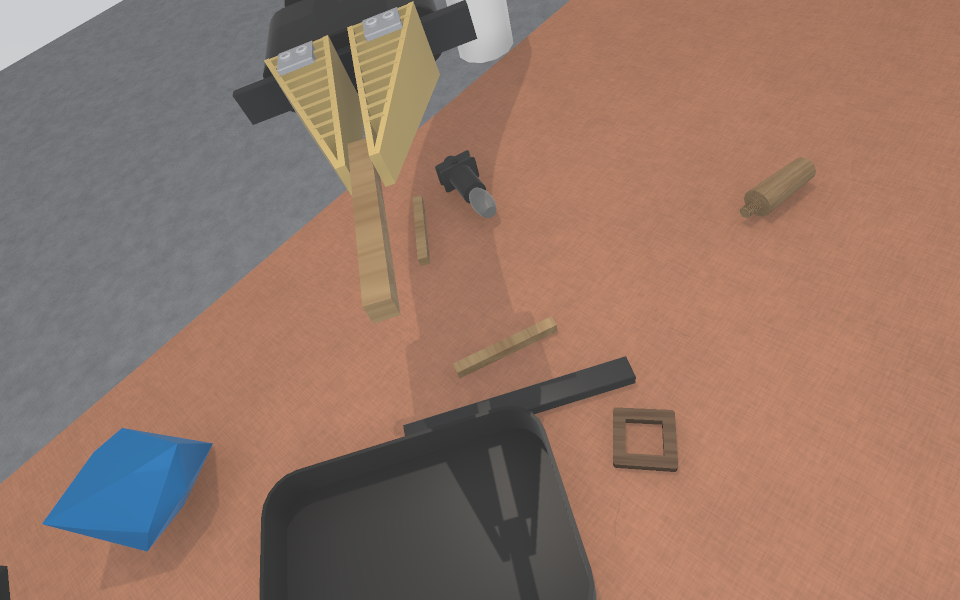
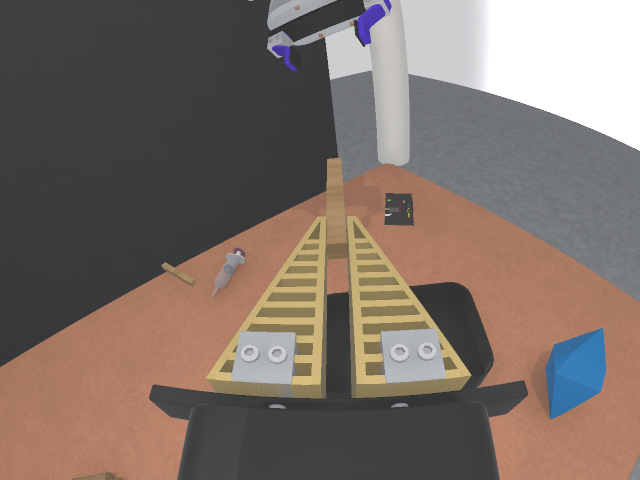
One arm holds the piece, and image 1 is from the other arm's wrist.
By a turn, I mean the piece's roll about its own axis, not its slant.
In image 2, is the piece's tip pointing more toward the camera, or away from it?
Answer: Away
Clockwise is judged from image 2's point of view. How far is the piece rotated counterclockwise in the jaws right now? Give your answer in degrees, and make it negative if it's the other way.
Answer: 3.9
